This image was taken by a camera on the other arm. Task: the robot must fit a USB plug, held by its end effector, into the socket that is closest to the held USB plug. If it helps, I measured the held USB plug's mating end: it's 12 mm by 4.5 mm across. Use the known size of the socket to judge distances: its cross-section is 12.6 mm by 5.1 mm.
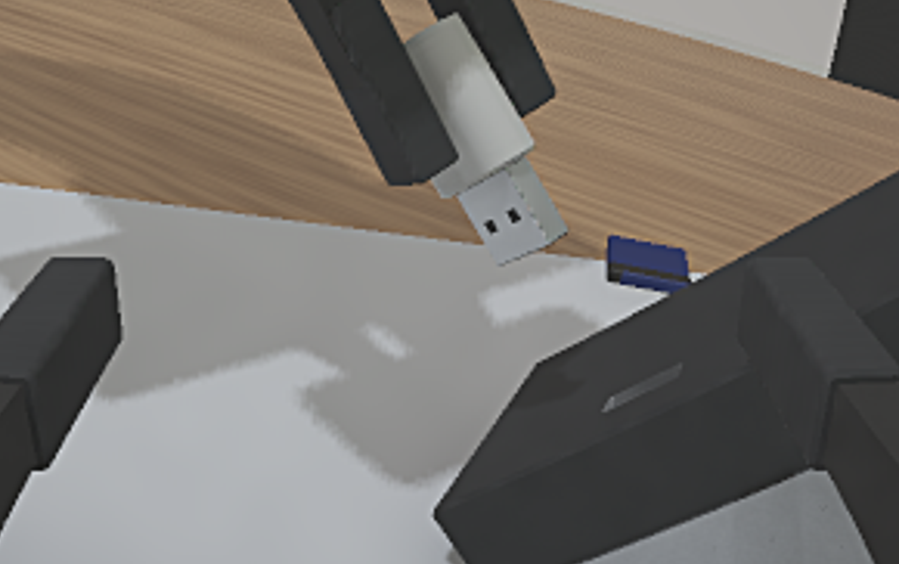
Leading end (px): (533, 249)
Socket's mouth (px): (642, 387)
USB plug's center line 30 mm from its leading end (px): (422, 61)
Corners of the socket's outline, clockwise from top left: (609, 397), (684, 361), (678, 376), (601, 413)
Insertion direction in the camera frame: [0.55, 0.83, 0.06]
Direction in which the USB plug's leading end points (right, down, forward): [0.51, 0.86, 0.05]
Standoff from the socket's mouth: 24.1 mm
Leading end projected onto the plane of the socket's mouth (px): (624, 391)
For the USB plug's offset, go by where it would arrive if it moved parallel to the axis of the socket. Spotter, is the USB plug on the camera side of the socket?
No
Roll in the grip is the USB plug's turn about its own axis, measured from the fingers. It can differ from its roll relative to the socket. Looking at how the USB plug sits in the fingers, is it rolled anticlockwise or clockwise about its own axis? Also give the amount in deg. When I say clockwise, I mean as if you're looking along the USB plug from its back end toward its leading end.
Anticlockwise, 12°
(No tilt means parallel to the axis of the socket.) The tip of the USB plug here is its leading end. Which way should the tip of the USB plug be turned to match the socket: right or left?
Right
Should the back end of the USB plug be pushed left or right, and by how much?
Left, 3°
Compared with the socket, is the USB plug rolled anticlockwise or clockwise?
Clockwise
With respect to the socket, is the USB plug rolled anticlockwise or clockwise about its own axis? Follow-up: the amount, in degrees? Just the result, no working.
Clockwise, 25°
